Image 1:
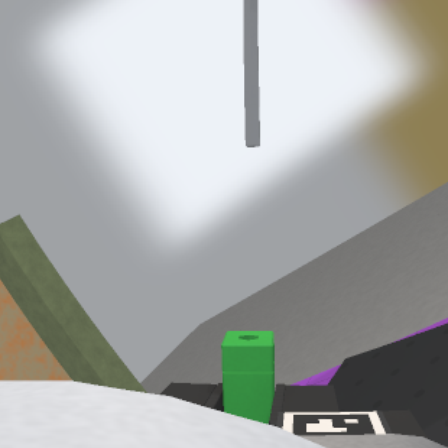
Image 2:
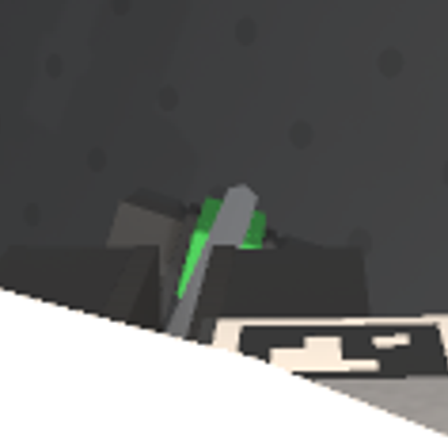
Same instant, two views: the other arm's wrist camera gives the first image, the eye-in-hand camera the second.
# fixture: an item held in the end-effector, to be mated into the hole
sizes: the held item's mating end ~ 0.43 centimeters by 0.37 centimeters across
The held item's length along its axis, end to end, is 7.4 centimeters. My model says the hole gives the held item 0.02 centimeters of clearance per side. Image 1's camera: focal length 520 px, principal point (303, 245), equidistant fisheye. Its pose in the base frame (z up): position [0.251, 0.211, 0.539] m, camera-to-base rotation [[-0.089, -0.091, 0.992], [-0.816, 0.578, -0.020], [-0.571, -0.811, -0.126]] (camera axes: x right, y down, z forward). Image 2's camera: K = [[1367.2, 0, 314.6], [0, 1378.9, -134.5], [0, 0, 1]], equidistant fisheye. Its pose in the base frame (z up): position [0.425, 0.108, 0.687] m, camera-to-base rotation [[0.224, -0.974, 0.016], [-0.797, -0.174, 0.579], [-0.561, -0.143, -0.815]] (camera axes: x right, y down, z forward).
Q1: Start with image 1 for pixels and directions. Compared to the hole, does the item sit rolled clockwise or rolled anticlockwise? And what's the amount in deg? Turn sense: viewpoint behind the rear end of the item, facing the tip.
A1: Can't tell exactly from this view: somewhere between 23° clockwise and 12° anticlockwise. A closer look or another angle would help.
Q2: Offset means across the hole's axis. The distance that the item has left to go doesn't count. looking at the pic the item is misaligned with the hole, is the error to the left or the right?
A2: to the right
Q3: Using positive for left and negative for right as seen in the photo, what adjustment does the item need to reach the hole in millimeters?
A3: +1.2 mm
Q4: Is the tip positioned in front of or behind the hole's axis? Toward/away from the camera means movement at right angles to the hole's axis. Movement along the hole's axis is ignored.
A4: Behind
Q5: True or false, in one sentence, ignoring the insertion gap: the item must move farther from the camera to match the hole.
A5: False, it must not move farther from the camera.
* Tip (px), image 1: (252, 146)
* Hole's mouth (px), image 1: (248, 337)
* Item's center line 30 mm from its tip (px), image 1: (250, 35)
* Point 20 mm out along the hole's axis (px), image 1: (247, 246)
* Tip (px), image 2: (241, 200)
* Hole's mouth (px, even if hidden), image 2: (218, 273)
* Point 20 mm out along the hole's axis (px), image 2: (209, 311)
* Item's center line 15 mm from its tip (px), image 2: (229, 229)
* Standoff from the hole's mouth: 43.7 mm
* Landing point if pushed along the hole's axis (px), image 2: (255, 137)
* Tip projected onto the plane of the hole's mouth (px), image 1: (253, 314)
